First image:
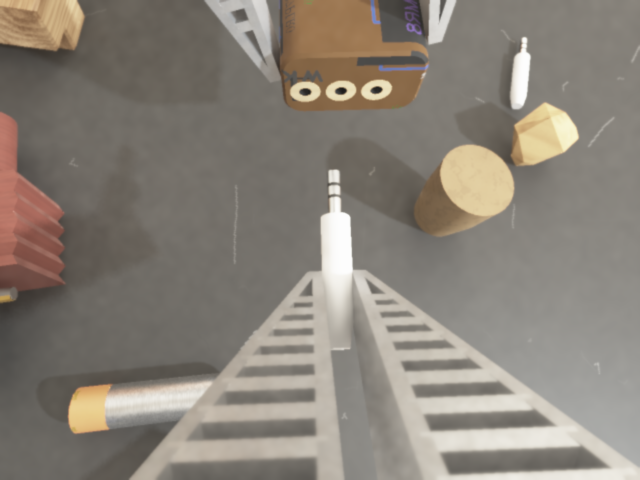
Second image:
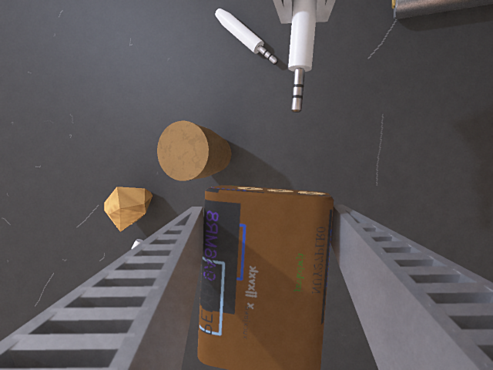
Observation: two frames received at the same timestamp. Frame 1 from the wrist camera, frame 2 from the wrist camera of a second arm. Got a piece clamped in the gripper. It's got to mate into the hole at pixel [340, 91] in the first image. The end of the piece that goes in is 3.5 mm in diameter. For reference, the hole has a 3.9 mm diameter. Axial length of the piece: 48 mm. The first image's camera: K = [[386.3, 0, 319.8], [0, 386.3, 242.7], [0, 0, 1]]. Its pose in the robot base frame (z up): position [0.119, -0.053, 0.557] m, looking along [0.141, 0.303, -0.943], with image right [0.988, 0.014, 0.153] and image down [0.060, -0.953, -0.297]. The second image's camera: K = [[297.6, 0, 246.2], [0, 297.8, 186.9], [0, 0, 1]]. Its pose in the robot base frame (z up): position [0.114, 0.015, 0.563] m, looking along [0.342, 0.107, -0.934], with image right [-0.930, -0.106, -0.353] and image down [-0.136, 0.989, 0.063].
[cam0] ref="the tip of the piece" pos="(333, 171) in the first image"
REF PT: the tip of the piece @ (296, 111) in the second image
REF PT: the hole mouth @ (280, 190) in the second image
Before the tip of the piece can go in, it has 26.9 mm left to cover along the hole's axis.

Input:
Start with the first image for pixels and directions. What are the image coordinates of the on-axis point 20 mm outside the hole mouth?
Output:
(344, 150)
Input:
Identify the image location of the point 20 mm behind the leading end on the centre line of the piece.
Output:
(335, 239)
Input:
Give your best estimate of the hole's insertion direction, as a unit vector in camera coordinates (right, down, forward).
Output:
[-0.04, -0.96, 0.28]
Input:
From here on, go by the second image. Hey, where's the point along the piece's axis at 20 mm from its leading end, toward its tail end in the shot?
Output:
(301, 49)
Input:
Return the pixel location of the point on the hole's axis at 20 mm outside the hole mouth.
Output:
(284, 132)
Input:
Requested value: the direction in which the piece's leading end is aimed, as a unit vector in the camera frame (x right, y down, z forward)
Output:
[-0.07, 0.99, 0.10]
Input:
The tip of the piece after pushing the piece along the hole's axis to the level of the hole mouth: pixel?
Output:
(290, 191)
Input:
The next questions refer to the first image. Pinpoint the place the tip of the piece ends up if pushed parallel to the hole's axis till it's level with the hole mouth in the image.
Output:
(328, 89)
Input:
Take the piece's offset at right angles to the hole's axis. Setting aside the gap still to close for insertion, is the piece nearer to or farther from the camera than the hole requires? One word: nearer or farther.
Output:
nearer
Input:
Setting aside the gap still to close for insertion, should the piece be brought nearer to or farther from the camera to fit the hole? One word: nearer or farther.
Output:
farther
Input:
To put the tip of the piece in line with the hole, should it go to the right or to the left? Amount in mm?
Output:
3.6 mm right
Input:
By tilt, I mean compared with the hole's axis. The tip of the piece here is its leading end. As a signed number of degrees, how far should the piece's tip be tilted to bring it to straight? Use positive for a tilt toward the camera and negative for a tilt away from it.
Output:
+2°
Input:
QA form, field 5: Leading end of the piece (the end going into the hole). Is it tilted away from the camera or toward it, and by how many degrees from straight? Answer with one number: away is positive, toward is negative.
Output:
2°
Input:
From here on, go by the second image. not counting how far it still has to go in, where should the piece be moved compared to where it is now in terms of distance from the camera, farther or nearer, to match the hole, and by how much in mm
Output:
farther, 1.4 mm
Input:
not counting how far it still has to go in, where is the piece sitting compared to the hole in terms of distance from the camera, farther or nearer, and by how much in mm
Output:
nearer, 1.4 mm
